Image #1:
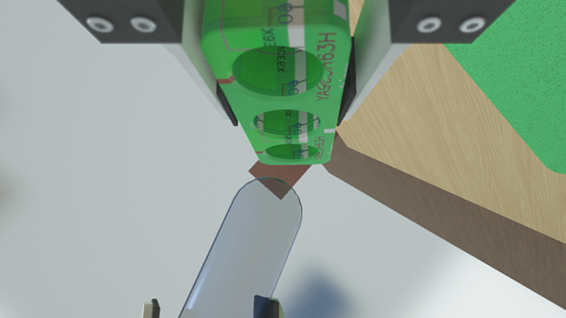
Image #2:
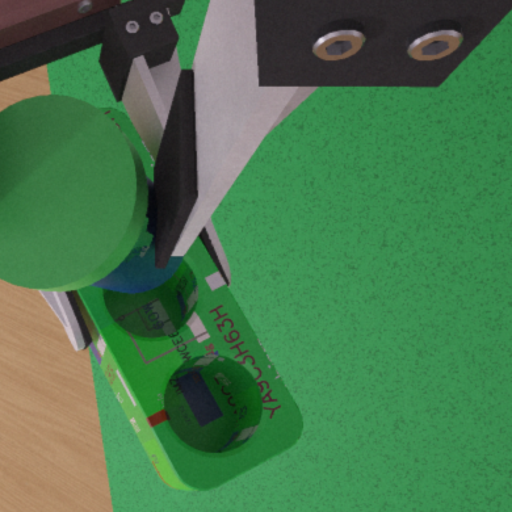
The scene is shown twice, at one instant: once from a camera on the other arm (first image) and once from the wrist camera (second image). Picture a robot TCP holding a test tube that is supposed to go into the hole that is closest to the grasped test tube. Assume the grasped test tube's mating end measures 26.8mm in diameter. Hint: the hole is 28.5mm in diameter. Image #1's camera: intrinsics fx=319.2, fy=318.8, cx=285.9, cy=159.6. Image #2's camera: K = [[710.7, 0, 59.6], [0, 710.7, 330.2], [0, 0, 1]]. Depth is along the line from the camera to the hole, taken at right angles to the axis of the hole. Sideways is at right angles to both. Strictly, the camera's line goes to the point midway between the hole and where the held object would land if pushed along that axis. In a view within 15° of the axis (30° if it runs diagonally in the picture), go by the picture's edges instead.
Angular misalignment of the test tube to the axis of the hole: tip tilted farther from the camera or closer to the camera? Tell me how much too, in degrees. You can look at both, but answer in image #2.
farther, 18 deg
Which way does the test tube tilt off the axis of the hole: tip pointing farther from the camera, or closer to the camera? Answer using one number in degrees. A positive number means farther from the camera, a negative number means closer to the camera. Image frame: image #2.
+18
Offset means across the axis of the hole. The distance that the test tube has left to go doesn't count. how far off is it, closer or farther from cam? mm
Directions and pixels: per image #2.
farther, 3.2 mm
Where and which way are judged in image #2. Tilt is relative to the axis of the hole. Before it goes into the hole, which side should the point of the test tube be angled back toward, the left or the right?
It should be angled back toward the left.
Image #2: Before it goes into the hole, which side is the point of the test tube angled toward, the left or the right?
It's angled toward the right.
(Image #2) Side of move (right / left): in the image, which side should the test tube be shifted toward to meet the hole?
Right
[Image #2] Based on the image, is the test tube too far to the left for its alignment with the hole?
Yes
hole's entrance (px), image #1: [286, 125]
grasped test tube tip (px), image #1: [280, 180]
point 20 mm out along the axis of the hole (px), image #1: [286, 171]
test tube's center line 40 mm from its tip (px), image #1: [235, 284]
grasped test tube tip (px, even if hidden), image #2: [144, 245]
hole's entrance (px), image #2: [151, 290]
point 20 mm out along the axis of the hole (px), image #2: [159, 270]
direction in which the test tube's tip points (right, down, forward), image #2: [0.34, 0.01, 0.94]
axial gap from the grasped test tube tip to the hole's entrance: 25.4 mm
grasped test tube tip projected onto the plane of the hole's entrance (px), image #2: [135, 273]
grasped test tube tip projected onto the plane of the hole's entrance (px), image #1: [281, 119]
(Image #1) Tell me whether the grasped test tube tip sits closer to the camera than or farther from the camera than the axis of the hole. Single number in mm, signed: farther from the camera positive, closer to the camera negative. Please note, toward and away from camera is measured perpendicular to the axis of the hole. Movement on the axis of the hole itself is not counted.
-6.6
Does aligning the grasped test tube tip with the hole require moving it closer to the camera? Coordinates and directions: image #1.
no
